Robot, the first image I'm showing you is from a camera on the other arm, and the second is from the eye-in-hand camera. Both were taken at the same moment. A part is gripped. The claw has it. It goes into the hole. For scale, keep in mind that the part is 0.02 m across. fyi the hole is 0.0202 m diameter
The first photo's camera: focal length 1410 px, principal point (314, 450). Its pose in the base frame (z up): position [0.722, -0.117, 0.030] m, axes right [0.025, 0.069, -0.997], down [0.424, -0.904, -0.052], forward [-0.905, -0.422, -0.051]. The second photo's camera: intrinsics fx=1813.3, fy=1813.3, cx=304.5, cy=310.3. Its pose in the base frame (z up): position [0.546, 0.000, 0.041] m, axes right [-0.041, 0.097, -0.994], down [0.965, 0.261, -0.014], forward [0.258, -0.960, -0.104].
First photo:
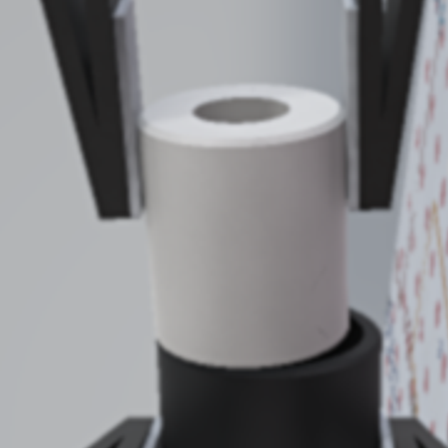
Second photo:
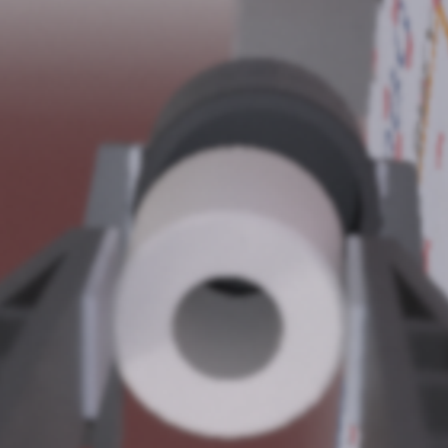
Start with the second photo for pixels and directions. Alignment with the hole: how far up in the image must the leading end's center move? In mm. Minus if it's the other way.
3.2
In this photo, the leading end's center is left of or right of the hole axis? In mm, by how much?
1.9 mm left
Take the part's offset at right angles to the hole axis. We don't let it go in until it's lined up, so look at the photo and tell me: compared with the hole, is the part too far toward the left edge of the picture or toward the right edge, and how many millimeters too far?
Toward the left edge, 1.9 mm
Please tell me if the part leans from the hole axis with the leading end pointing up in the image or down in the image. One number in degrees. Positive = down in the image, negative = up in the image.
-4
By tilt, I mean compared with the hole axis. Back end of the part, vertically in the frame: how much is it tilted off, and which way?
4°, down
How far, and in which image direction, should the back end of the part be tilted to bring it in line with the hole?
2° to the right
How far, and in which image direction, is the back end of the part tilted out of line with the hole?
2° to the left
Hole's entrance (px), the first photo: (269, 332)
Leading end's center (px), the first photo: (251, 325)
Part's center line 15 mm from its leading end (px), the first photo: (245, 185)
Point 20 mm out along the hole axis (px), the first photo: (266, 143)
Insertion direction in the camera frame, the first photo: [0.00, 0.91, 0.42]
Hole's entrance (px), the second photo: (257, 213)
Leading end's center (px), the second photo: (237, 250)
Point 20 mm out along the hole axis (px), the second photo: (258, 262)
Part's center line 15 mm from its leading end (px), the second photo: (231, 300)
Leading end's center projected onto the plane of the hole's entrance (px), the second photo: (237, 245)
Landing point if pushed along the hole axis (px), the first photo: (252, 342)
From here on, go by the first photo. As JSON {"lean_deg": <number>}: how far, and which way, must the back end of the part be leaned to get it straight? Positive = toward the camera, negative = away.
{"lean_deg": -4}
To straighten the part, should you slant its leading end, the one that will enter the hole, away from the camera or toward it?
toward
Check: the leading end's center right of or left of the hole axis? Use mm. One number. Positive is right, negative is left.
-1.8
